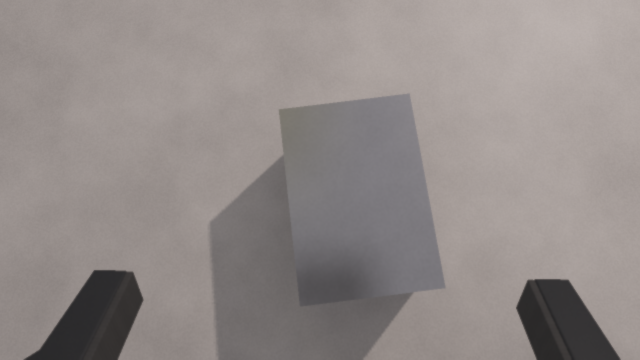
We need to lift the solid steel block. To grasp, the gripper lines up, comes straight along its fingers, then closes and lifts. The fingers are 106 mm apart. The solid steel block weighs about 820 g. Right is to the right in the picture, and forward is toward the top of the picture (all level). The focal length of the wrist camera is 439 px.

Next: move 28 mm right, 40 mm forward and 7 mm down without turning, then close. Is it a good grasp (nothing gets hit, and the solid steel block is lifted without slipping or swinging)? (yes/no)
yes

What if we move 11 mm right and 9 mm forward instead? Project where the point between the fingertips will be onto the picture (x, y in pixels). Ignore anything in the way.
(368, 257)

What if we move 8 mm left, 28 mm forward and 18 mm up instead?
(297, 174)

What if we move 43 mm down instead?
(328, 288)
